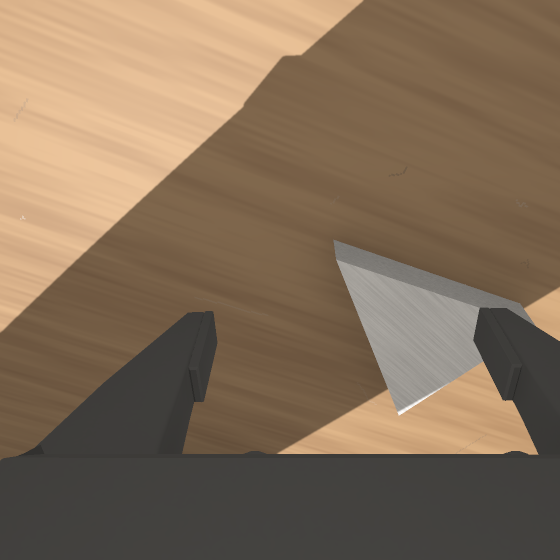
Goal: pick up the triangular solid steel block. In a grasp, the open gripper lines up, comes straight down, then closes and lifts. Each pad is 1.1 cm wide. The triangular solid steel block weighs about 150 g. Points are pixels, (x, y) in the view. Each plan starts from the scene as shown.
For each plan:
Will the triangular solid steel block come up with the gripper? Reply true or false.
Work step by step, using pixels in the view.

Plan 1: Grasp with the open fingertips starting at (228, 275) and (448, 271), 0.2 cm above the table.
Way in: a finger hits the triangular solid steel block at (461, 304).
Answer: false

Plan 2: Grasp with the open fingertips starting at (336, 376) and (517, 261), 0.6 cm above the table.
Way in: clear.
The fingers overlap it by 0.7 cm from their tips.
Width at the pads: 3.7 cm
Once gripped, the pads press on it about 25° from head-on.
Weight: about 150 g
Center of mass: (420, 327), 0.1 cm horizontally from the middle of where it's gripped
The pads can hold that.
Answer: true

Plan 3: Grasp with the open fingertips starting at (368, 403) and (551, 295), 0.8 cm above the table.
Way in: clear.
The fingers overlap it by 0.5 cm from their tips.
Width at the pads: 5.0 cm
Once gripped, the pads press on it about 10° from head-on.
Weight: about 150 g
Center of mass: (420, 327), 1.5 cm horizontally from the middle of where it's gripped
The pads can hold that.
Answer: true

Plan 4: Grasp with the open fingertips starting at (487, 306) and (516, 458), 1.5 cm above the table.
Way in: clear.
Between the pads: nothing. They close 0.3 cm short of it.
Answer: false

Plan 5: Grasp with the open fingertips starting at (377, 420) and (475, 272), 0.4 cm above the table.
Way in: clear.
The fingers overlap it by 0.9 cm from their tips.
Width at the pads: 4.7 cm
Once gripped, the pads press on it head-on.
Weight: about 150 g
Center of mass: (420, 327), 1.1 cm horizontally from the middle of where it's gripped
The pads can hold that.
Answer: true

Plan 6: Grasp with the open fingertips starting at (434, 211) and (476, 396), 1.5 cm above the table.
Way in: clear.
Between the pads: nothing. They close 0.2 cm short of it.
Answer: false
